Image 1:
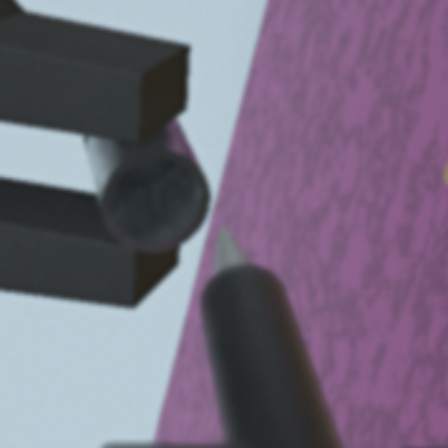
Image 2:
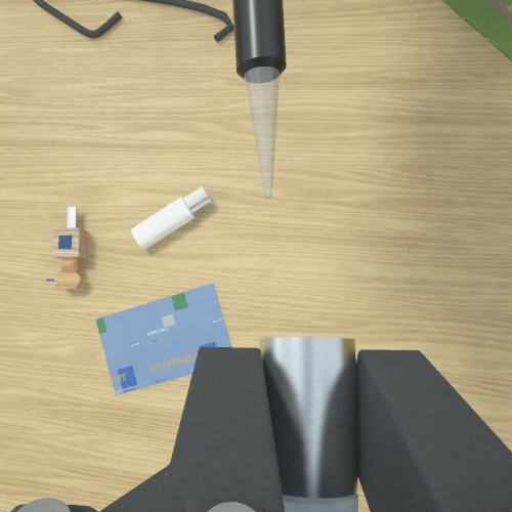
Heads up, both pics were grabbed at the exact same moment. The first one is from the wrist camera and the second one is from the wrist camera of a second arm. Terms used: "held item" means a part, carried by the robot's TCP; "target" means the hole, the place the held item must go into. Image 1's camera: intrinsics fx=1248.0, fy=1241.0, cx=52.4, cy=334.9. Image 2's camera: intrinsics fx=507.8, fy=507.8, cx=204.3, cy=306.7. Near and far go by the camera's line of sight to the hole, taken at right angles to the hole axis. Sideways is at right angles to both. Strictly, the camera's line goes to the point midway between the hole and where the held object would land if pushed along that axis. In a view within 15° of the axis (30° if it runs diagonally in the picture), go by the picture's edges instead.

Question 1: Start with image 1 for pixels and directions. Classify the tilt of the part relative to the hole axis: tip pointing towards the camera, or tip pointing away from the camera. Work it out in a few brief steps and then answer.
If it were straight, the part would be seen about 25° from end-on
It's seen about 19° from end-on
Its back end leans 25 - 19 = 6° towards the camera, so its tip points away from the camera
=> away
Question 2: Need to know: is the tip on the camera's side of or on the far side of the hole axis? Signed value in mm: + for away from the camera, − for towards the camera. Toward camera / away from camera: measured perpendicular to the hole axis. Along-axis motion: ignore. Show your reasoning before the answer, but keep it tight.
Image 1: tip at (223, 232), hole at (156, 201)
Image 2: tip at (268, 197), hole at (306, 339)
Let g be the gap along the axis, d the offset away from image 1's camera, and s the offset to the right in image 1
s ≈ 5.8 mm
In image 1 it looks 5.6 mm out along the axis: 0.39 g + 0.92 d - 0.04 s = 5.6
In image 2 it looks 22.8 mm out along the axis: 1.0 g - 0.03 d - 0.04 s = 22.8
Solving: g = 22.9 mm, d = -3.4 mm
=> -3.4
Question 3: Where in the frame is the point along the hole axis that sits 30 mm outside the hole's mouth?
(194, 306)
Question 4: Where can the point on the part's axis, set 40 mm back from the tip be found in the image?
(268, 396)
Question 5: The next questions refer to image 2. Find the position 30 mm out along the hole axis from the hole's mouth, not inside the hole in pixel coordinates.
(305, 144)
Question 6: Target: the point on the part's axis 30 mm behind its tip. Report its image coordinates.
(258, 13)
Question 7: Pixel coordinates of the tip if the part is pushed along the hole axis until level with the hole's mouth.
(267, 340)
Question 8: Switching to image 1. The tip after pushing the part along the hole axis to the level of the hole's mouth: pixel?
(190, 161)
